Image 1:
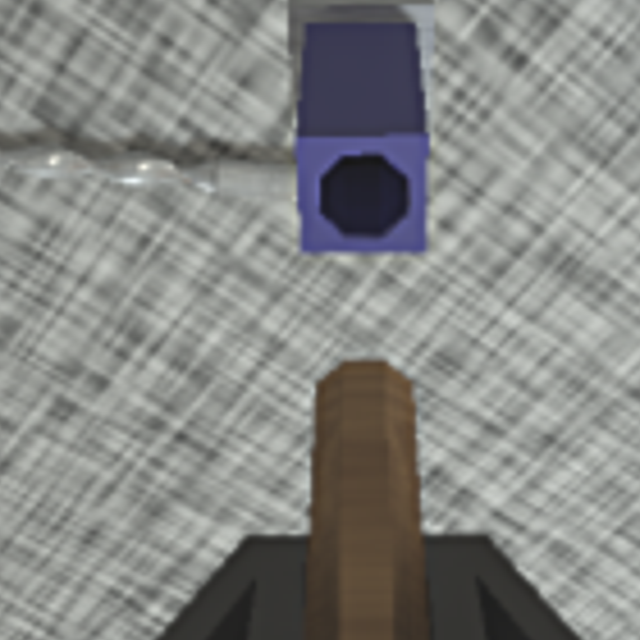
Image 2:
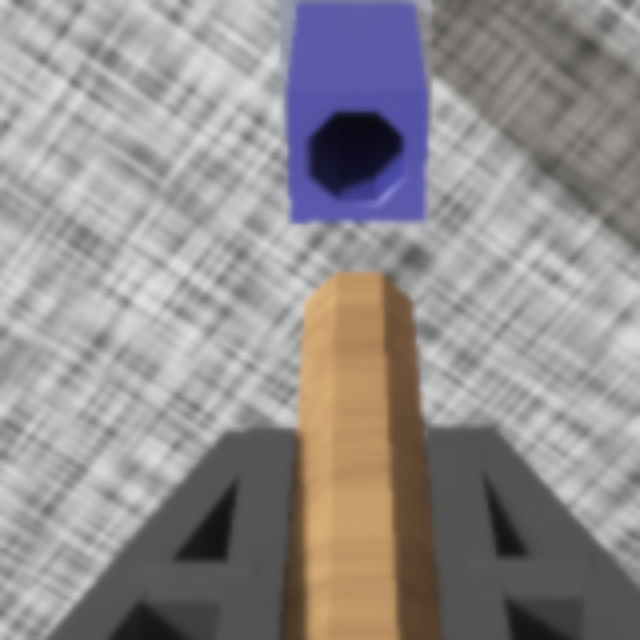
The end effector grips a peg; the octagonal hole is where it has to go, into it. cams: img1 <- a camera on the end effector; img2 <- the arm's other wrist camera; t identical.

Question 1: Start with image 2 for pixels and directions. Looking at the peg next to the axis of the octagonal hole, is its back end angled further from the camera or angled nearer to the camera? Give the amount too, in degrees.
0 degrees
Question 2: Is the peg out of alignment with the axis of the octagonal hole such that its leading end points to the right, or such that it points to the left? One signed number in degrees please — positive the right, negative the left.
0
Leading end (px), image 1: (364,399)
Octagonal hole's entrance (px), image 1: (362,196)
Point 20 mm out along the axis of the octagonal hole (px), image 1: (363,301)
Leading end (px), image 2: (359,319)
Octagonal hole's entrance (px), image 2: (357,158)
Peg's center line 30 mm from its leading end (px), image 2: (362,571)
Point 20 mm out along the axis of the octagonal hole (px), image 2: (358,245)
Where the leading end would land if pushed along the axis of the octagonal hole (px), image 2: (357,153)
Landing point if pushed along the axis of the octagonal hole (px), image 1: (362,200)
